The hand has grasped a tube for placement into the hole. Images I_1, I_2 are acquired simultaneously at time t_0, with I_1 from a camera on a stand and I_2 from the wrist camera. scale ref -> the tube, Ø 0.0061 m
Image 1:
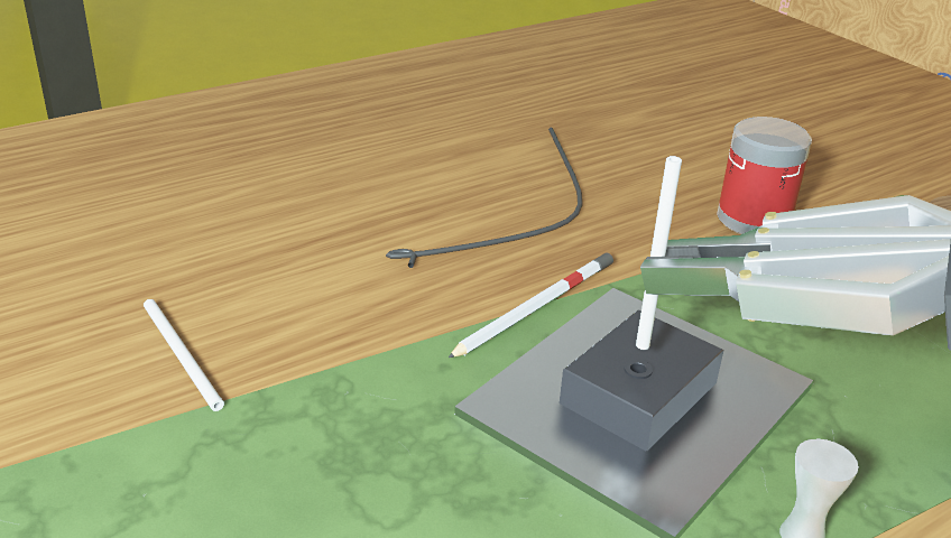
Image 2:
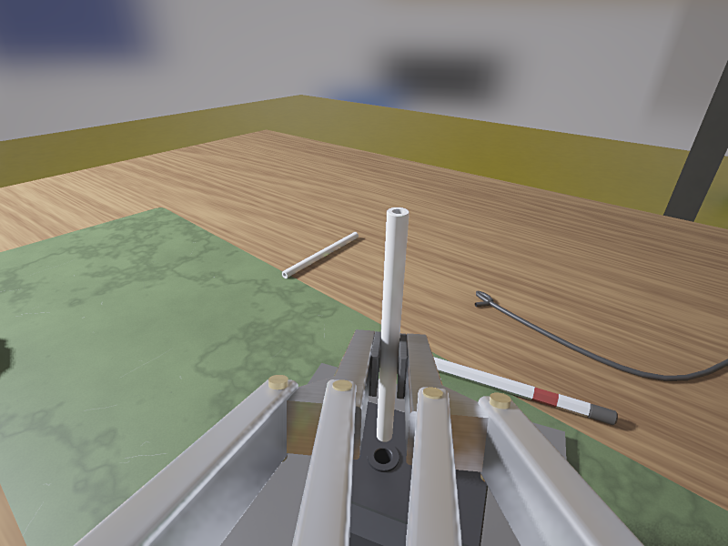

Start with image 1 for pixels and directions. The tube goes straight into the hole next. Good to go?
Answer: Yes. It's lined up and straight, so slide it straight in.
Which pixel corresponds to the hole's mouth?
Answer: [638, 367]
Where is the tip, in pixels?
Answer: [642, 345]
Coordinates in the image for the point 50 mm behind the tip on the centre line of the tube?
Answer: [658, 251]
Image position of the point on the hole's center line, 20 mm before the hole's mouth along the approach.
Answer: [644, 333]
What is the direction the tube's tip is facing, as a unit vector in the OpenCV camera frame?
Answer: [-0.04, 0.83, 0.55]
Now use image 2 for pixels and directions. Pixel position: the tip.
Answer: [384, 435]
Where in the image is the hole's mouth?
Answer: [383, 455]
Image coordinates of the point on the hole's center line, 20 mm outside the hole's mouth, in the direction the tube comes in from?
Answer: [385, 422]
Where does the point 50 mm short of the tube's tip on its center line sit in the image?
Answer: [390, 335]
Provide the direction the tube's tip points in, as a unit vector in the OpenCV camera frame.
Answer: [-0.01, 0.86, 0.52]
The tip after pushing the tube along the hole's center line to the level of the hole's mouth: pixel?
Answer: [383, 456]
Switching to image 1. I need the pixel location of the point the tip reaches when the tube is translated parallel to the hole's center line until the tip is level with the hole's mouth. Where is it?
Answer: [638, 368]
